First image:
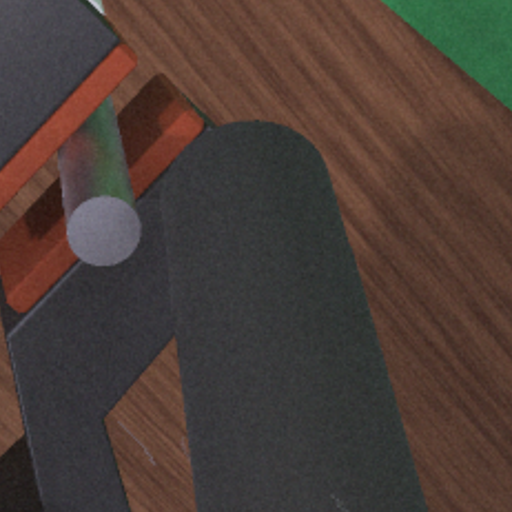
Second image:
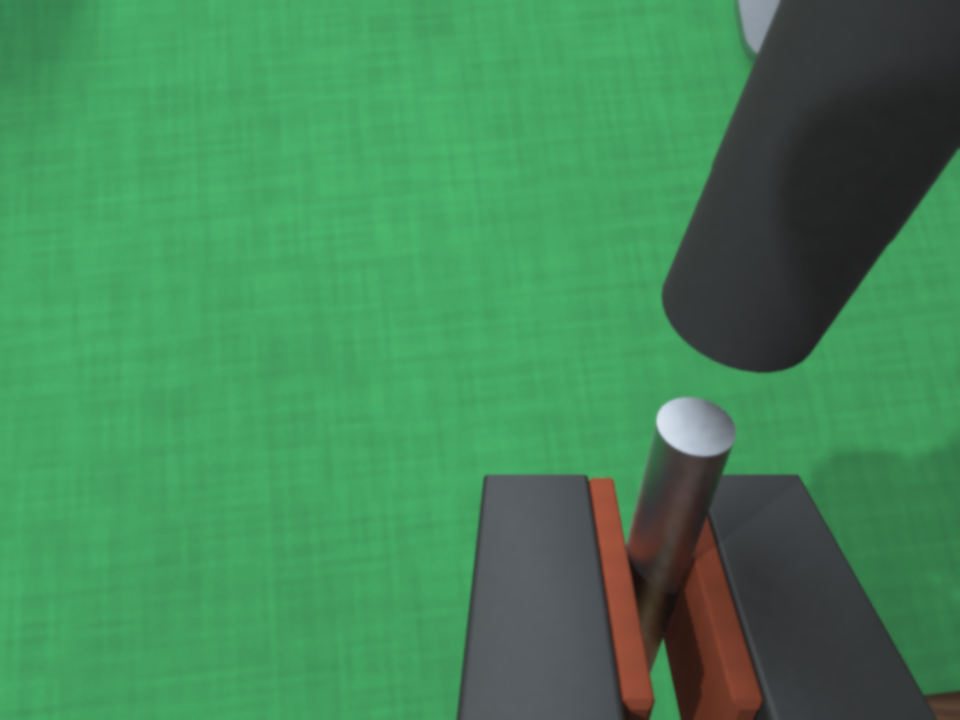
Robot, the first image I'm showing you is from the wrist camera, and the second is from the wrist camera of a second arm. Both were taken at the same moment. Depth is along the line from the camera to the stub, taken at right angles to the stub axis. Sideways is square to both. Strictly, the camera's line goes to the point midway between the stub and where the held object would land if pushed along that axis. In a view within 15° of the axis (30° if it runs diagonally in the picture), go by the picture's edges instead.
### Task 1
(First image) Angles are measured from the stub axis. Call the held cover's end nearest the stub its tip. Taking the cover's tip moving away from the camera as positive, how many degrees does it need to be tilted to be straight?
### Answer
9°

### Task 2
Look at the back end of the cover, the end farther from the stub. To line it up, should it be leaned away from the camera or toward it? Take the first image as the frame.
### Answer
Toward it

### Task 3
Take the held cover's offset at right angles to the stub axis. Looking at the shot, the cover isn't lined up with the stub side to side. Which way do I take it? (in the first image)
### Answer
Left

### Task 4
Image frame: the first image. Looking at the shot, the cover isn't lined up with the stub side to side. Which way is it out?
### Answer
Right

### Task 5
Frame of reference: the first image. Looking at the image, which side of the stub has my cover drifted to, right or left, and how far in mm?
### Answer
Right, 10 mm

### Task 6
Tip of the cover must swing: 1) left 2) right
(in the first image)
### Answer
1

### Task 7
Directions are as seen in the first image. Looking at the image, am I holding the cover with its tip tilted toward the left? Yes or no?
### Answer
No

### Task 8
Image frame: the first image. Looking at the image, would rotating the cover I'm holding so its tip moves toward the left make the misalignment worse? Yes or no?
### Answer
No
